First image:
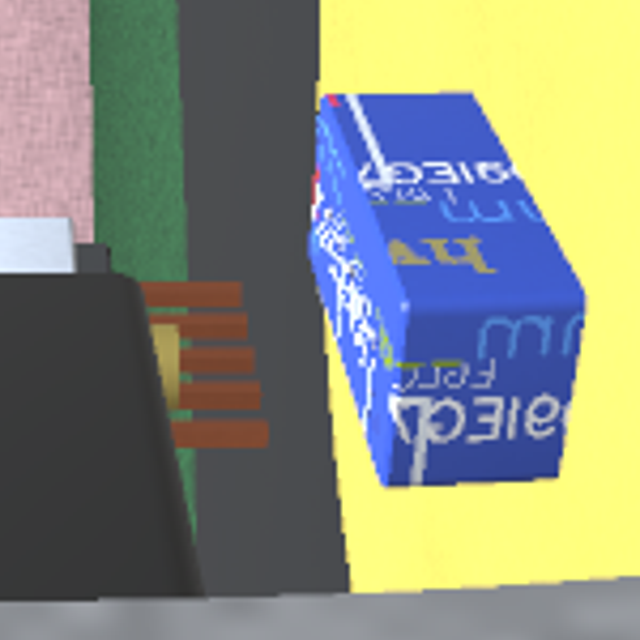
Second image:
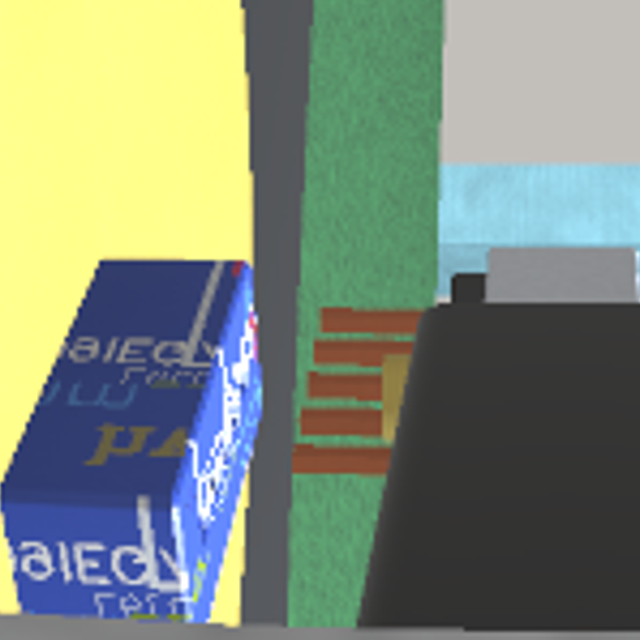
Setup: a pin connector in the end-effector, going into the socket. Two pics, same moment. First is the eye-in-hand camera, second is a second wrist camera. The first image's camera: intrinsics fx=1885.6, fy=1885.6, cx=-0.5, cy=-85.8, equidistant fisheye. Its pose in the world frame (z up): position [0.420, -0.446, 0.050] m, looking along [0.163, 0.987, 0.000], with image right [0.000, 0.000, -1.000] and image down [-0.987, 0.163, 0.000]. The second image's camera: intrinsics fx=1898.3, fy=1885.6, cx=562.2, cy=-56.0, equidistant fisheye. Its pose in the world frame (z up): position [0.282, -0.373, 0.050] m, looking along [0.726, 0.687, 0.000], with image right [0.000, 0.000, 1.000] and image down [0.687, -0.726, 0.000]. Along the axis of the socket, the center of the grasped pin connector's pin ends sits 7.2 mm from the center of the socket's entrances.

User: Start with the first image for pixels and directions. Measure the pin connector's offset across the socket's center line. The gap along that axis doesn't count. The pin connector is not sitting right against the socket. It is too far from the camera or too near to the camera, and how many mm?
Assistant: Too far from the camera, by 3 mm.
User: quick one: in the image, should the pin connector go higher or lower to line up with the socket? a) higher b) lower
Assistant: a
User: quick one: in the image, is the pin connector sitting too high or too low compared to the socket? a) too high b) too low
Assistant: b
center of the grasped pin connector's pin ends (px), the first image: (252, 360)
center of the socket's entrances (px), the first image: (349, 276)
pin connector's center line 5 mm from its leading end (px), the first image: (188, 360)
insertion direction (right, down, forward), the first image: [1.00, 0.00, 0.00]
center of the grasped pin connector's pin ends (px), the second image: (307, 385)
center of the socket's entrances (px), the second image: (225, 448)
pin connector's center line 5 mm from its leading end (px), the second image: (372, 386)
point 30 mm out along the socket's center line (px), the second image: (604, 453)
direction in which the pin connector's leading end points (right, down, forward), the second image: [-1.00, -0.01, -0.02]
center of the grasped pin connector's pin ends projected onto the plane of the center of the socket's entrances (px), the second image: (215, 383)
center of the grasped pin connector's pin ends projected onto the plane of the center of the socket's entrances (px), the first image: (344, 358)
